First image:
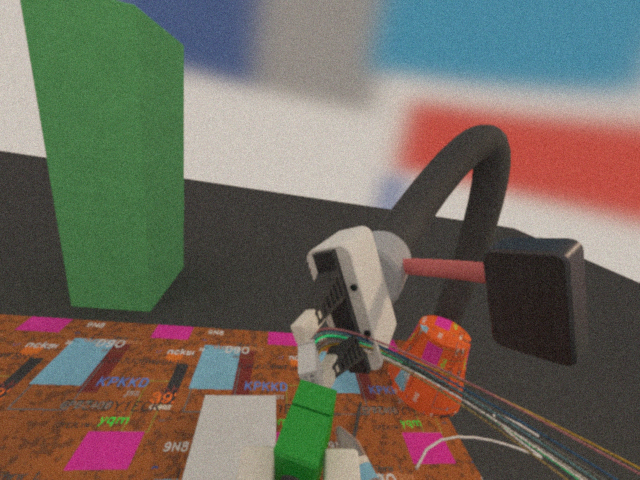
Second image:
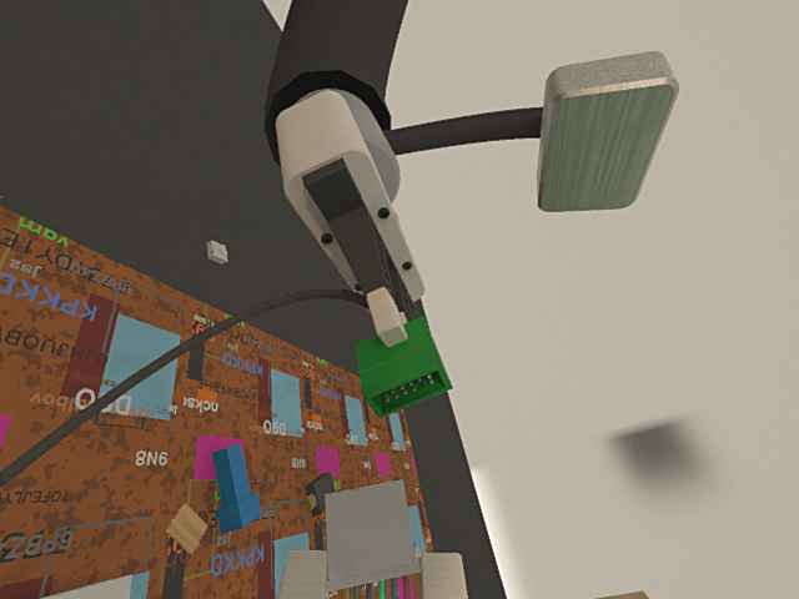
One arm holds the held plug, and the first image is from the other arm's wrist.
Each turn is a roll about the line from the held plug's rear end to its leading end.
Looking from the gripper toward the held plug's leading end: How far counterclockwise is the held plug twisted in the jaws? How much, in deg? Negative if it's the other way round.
4
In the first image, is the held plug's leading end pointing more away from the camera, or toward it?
Toward
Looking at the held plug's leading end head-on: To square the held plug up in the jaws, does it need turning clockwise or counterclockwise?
Counterclockwise
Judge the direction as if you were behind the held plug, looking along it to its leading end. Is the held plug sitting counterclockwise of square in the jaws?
Yes
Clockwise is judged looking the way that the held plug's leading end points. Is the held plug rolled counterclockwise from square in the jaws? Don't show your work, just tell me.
Yes
